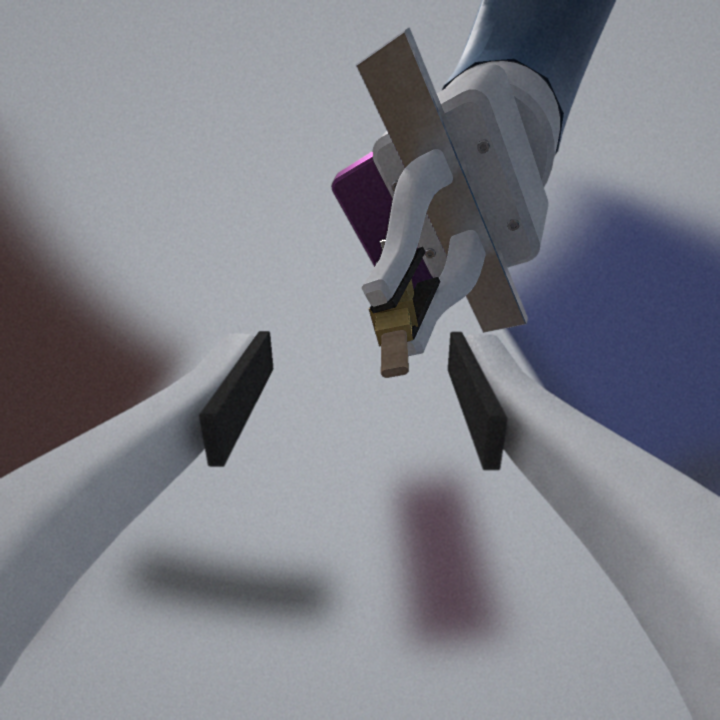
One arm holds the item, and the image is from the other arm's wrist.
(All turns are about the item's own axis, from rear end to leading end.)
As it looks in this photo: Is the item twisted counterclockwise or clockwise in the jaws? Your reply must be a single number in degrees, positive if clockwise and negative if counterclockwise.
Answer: 15

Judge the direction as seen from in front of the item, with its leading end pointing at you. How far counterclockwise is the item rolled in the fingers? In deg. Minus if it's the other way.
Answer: -15
